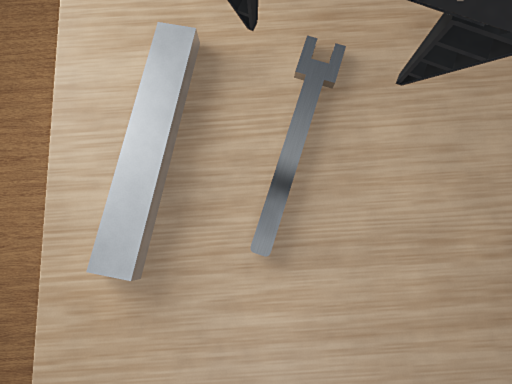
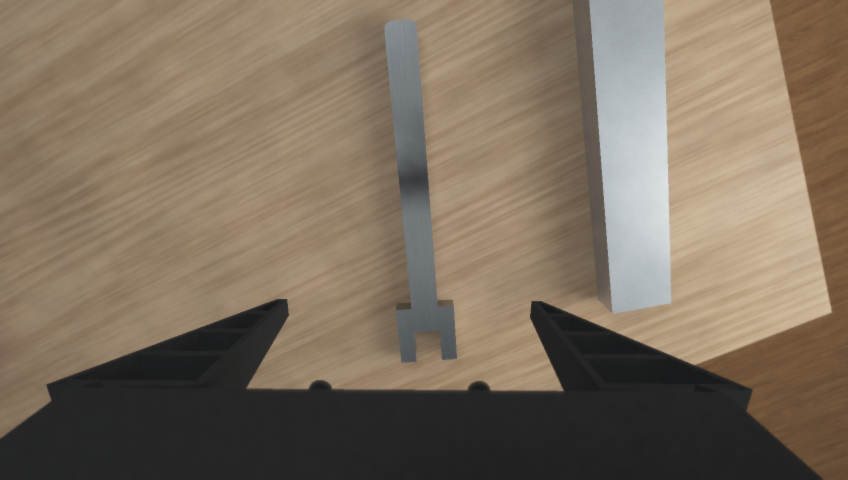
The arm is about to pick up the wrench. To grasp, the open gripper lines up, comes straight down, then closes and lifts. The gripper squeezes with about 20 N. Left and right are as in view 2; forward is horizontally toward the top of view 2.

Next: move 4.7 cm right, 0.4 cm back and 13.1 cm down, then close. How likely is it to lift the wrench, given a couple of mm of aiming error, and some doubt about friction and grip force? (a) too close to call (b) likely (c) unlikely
c

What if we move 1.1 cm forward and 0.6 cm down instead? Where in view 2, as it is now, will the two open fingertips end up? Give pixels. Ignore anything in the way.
[290, 274] and [528, 276]

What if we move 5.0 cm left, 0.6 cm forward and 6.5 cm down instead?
[235, 242] and [406, 244]

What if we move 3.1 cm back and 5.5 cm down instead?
[328, 312] and [498, 314]

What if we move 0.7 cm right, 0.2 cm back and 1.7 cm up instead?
[293, 335] and [565, 337]
